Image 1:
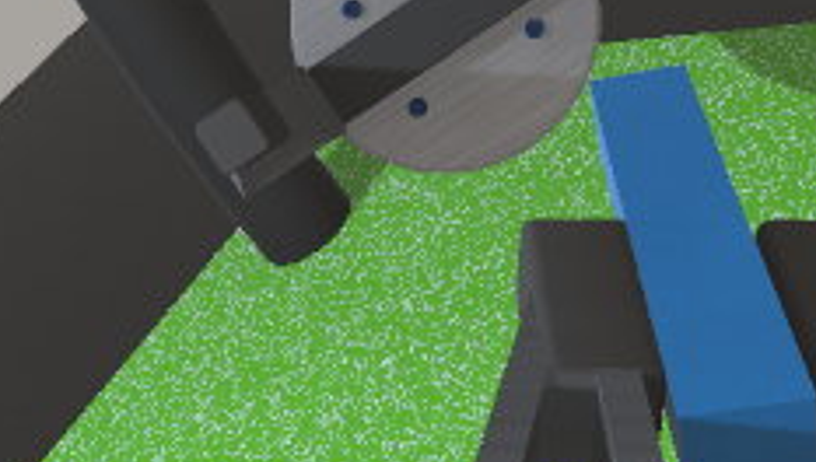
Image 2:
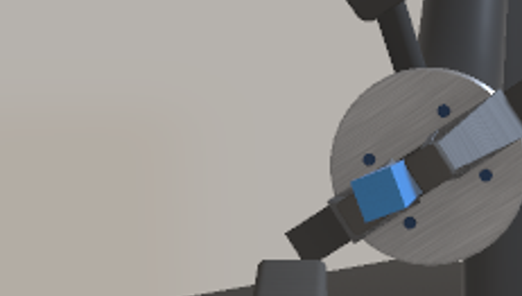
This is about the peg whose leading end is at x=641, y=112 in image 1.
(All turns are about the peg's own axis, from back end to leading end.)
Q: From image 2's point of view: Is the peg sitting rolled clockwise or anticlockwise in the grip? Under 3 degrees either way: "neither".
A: clockwise

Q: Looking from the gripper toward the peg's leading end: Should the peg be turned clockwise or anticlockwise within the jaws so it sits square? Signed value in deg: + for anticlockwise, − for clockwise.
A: -12

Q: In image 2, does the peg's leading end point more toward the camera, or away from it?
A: toward

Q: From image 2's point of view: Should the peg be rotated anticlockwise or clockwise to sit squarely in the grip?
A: anticlockwise
